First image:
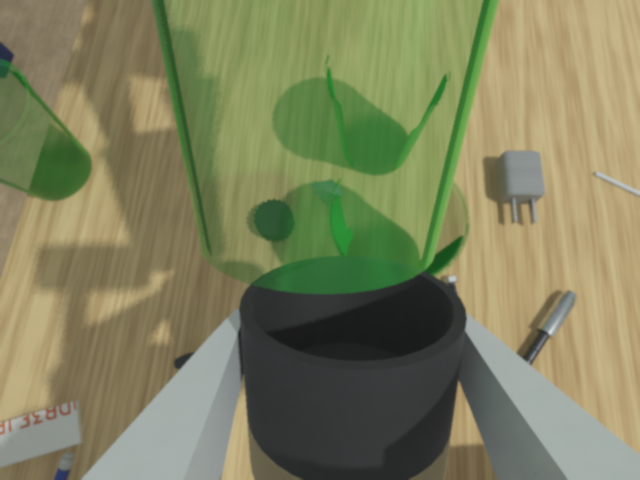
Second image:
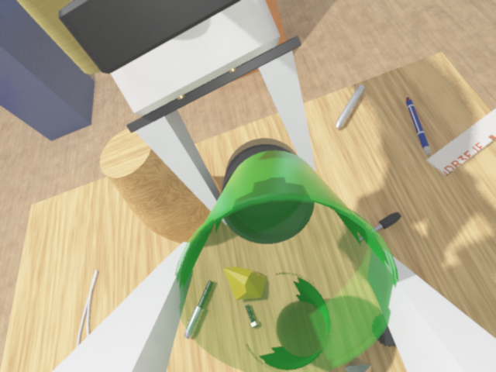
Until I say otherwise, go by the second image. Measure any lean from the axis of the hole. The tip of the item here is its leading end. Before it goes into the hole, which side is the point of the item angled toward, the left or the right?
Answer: It's angled toward the right.
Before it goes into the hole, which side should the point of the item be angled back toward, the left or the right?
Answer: It should be angled back toward the left.
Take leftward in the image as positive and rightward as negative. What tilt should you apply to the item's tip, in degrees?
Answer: 2°
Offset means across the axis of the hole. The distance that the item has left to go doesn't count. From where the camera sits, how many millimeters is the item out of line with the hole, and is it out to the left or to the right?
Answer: 4.7 mm, to the right
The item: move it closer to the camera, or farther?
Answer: Farther
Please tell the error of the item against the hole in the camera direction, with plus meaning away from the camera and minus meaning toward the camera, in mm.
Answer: -15.6 mm
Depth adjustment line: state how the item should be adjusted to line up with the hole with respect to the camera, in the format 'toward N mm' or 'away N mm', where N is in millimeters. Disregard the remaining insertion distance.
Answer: away 15.6 mm
